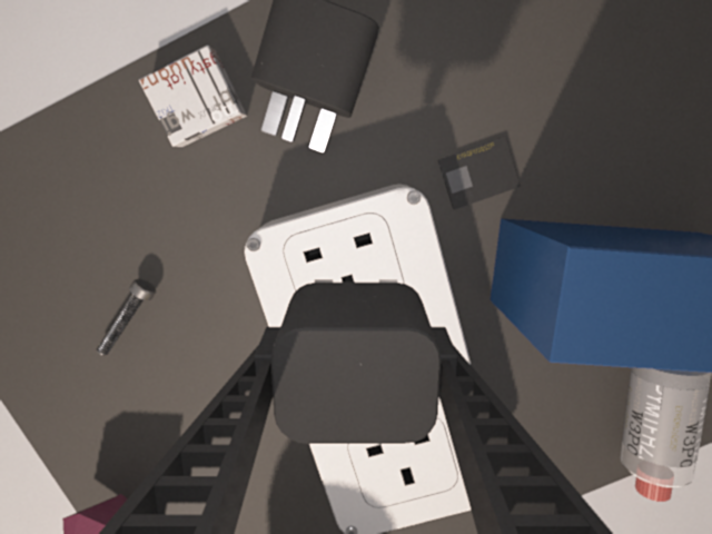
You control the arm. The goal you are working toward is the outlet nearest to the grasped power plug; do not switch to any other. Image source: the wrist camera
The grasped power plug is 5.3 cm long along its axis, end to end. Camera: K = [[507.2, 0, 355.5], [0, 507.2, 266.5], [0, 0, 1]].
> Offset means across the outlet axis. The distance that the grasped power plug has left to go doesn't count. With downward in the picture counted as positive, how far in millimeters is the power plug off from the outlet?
+6 mm

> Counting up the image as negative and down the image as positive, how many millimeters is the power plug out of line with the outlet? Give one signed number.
+6 mm

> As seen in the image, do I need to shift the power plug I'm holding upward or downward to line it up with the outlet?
upward

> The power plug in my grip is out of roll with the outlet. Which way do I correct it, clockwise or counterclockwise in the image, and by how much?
Counterclockwise, by 16°.

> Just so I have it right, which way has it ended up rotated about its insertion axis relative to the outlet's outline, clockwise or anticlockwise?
Clockwise

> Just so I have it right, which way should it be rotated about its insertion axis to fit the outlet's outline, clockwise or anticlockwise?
Anticlockwise

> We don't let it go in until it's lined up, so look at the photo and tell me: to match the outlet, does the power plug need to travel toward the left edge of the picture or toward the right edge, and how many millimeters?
Toward the left edge, 5 mm

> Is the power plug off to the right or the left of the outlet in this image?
The right

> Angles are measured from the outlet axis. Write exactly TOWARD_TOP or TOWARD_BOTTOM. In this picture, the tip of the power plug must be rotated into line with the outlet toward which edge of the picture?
TOWARD_BOTTOM
